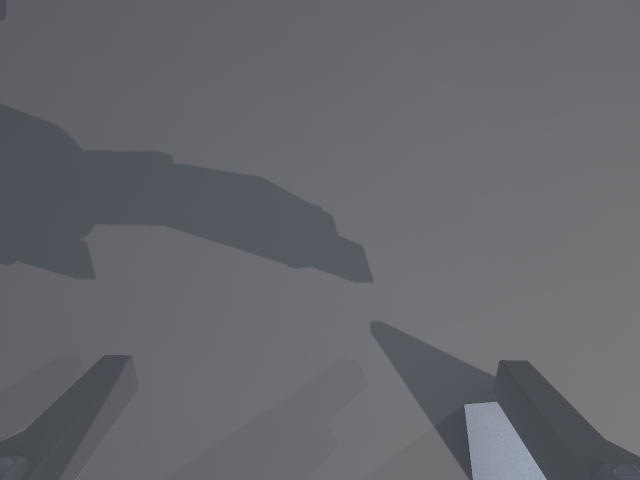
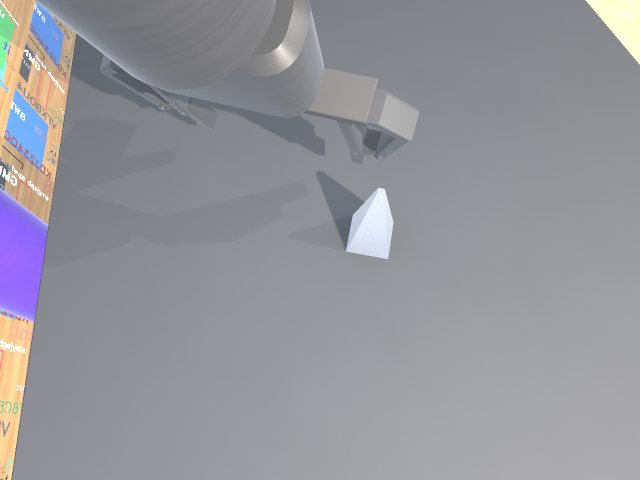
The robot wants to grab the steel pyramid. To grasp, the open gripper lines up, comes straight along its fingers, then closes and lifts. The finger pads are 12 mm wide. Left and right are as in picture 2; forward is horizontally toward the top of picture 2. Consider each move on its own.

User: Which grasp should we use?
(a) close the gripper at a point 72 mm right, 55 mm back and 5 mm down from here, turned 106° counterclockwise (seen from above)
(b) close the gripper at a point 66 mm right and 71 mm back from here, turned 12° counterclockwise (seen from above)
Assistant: (a)
